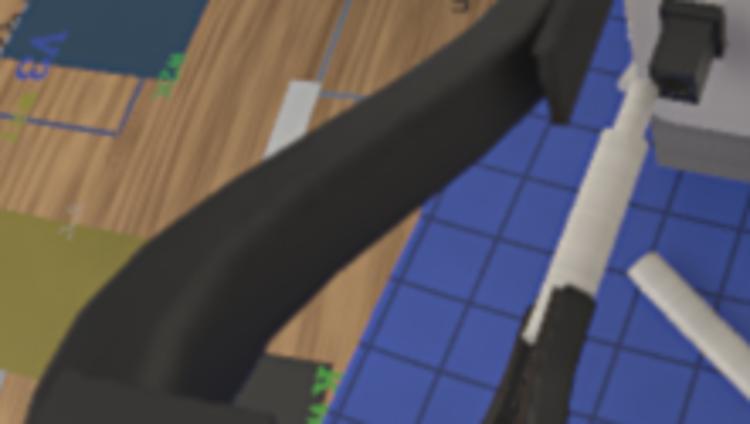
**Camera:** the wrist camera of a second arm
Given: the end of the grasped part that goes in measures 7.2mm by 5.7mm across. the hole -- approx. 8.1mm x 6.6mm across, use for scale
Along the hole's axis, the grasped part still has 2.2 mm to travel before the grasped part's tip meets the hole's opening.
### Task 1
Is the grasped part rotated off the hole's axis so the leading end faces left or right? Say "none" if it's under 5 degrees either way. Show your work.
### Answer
Leading end at (645, 88)
50 mm back along its center line: (582, 256)
If it were straight, that would be at (584, 261)
The difference has a component of 3.9 px left
At about 4.54 px/mm, that's 3.9 / 4.54 = 0.9 mm
Its back end leans asin(0.9 / 50) = 1° that way, so its leading end points right
Answer: none
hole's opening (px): (673, 86)
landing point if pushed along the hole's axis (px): (647, 82)
